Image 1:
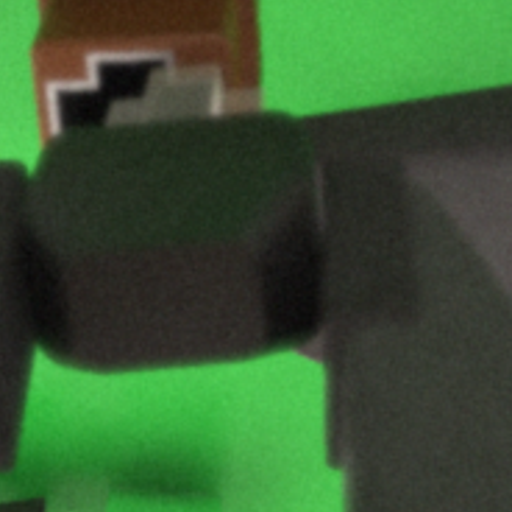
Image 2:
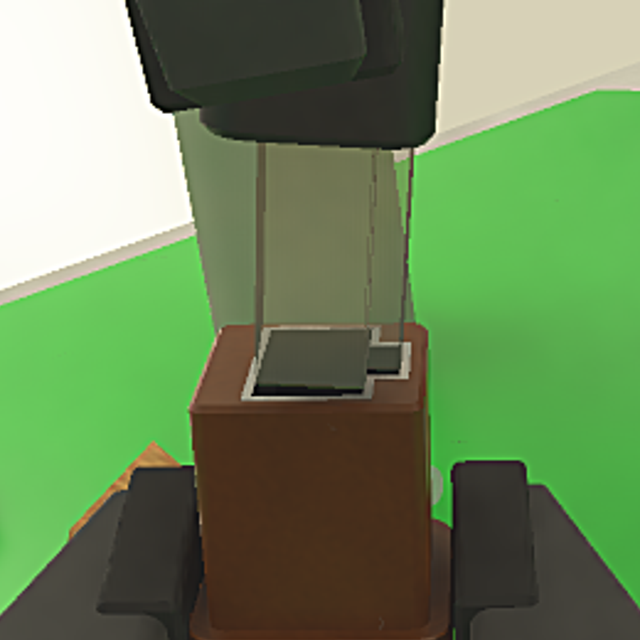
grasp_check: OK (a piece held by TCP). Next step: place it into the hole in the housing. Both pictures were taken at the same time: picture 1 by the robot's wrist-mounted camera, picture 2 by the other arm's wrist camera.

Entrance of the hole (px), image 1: (136, 129)
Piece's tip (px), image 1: (194, 134)
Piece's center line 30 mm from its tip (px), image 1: (167, 292)
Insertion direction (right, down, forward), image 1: [-0.02, -0.48, 0.88]
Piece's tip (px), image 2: (312, 353)
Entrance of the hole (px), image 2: (314, 361)
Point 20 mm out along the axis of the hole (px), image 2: (296, 45)
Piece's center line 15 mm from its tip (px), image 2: (319, 109)
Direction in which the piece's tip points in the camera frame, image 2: [-0.07, 0.87, 0.49]
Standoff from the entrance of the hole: 2.3 mm
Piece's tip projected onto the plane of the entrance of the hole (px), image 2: (314, 388)
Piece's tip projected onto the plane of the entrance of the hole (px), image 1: (195, 122)
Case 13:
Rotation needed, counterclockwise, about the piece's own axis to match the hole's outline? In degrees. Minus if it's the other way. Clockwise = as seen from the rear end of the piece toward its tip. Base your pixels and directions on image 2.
-3.5
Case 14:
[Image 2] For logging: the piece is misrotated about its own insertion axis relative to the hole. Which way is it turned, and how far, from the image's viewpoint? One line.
counterclockwise 3.5 degrees
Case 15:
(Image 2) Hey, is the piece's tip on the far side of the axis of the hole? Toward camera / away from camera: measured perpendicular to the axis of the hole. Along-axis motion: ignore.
No
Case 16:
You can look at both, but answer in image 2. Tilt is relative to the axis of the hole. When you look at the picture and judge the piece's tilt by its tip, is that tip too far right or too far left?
The tip is too far left.
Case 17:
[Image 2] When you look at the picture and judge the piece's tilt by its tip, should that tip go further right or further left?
The tip should go further right.
